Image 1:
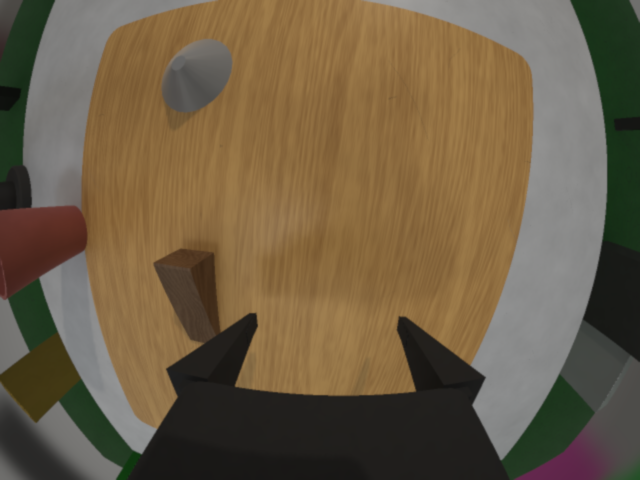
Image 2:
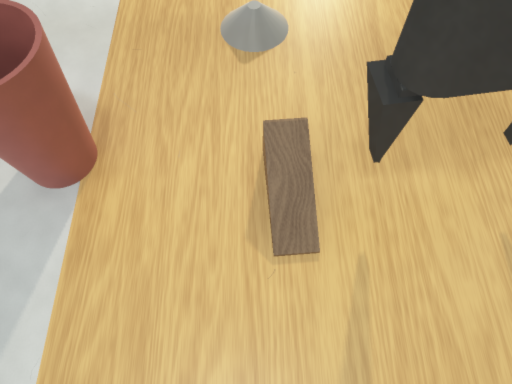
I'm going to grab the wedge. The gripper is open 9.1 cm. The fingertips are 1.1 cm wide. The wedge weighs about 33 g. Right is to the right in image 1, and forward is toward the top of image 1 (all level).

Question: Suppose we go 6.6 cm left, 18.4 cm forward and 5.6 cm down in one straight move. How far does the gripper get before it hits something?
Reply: About 11.5 cm
